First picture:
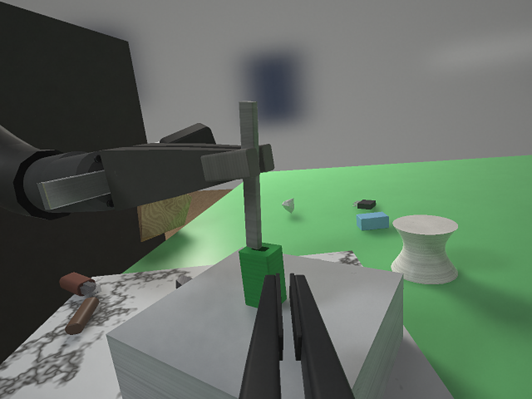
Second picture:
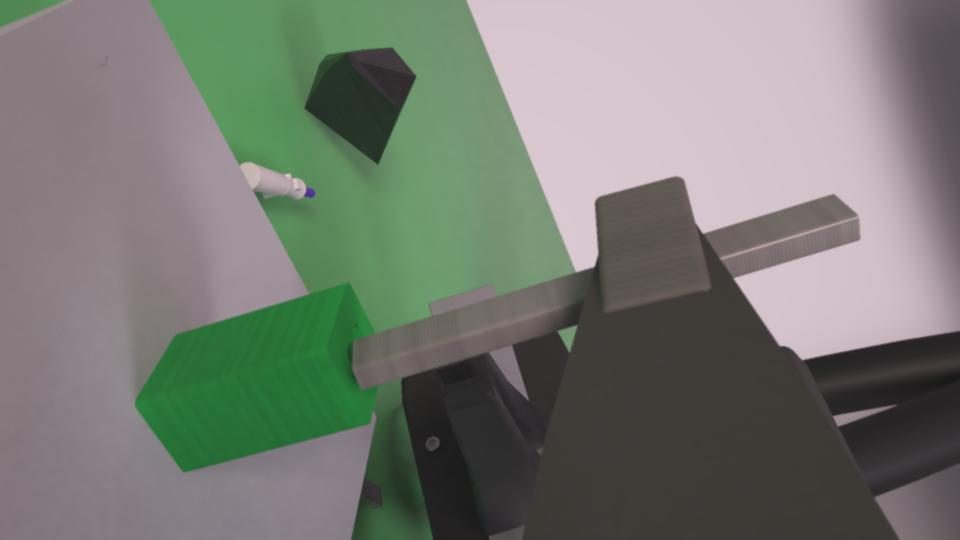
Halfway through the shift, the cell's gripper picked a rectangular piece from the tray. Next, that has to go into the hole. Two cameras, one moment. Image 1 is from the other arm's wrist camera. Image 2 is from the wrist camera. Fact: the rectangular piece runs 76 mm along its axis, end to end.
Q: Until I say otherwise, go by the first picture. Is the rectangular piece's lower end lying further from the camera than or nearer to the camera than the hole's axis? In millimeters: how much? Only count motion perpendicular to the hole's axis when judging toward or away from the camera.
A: Further, 2.6 mm
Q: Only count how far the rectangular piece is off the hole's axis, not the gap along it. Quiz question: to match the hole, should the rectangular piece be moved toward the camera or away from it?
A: Toward it
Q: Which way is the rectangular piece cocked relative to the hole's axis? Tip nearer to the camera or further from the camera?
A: Further
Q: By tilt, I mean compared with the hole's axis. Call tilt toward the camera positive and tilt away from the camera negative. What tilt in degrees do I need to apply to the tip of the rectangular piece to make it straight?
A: +7°
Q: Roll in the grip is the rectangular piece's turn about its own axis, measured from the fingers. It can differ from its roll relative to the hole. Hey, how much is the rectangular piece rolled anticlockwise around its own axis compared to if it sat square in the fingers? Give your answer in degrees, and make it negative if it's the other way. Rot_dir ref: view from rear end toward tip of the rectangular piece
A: -1
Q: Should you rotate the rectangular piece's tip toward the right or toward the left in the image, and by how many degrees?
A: Toward the right, 4°
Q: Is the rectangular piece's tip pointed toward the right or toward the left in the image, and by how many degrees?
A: Toward the left, 4°
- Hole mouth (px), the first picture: (260, 248)
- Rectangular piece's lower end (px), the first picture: (254, 246)
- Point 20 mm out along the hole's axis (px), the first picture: (256, 213)
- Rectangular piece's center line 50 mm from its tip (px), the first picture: (250, 157)
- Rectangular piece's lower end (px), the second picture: (358, 364)
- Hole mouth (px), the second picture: (358, 350)
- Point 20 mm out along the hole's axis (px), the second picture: (477, 317)
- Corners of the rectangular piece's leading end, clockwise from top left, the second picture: (353, 337), (364, 360), (363, 392), (351, 369)
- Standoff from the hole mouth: 0.8 mm
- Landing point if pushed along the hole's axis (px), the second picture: (353, 365)
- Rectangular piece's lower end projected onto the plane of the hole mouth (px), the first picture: (254, 247)
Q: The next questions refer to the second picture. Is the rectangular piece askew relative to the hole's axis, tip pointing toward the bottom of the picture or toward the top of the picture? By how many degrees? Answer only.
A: Down, 1°
